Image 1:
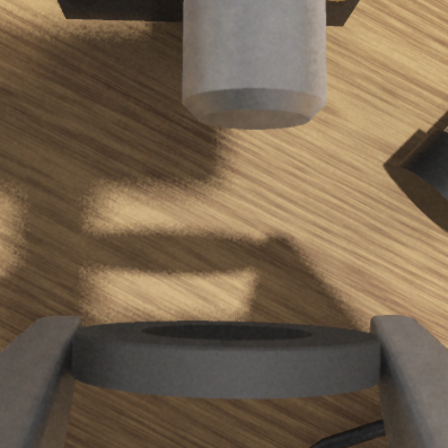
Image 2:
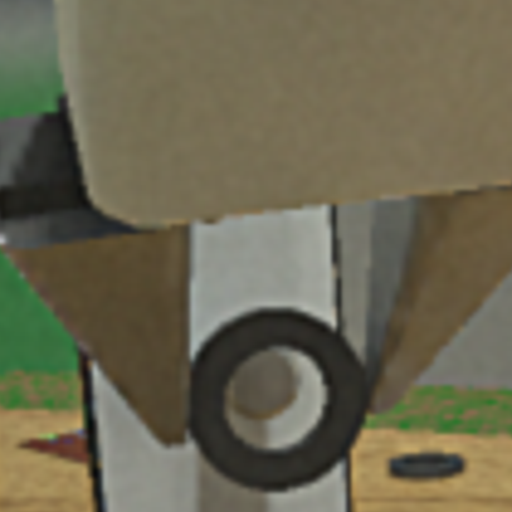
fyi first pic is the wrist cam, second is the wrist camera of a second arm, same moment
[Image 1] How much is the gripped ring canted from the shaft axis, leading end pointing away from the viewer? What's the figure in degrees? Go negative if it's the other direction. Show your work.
If it were straight, the gripped ring would be seen about 94° from end-on
It's seen about 95° from end-on
Its tail end leans 95 - 94 = 1° away from the viewer, so its leading end points toward the viewer
So: -1
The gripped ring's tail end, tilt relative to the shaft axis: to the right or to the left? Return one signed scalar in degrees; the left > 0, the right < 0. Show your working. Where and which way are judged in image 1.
Leading end at (227, 331)
10 mm back along its center line: (225, 421)
If it were straight, that would be at (226, 421)
The difference has a component of 1.7 px to the left
At about 8.8 px/mm, that's 1.7 / 8.8 = 0.2 mm
Its tail end leans asin(0.2 / 10) = 1° that way, so its leading end points to the right
So: 1
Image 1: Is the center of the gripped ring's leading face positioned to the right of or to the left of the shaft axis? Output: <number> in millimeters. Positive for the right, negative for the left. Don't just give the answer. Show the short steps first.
Leading end at (227, 331), shaft at (254, 120)
Gap along the axis ≈ 25.1 mm
Pushed straight on, it lands at (228, 118)
Its miss has a component of 25.4 px to the left
Scale that way ≈ 8.3 px/mm
Offset = 25.4 / 8.3 = 3.1 mm
So: -3.1
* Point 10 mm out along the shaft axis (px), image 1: (254, 202)
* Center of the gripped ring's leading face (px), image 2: (273, 397)
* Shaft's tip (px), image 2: (263, 381)
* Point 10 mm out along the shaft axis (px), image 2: (273, 388)
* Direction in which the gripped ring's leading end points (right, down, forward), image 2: [-0.19, -0.24, 0.95]
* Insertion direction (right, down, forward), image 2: [-0.20, -0.22, 0.95]
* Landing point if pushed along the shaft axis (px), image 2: (248, 378)
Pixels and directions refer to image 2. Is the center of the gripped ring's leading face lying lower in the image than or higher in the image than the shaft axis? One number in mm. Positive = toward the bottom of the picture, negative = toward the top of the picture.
-0.7
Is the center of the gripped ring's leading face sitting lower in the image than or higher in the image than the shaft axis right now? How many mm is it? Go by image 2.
Higher, 0.7 mm
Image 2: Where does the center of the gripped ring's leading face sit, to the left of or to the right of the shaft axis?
Left
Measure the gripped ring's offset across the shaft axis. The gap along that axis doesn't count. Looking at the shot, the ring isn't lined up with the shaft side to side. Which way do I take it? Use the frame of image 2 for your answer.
Right
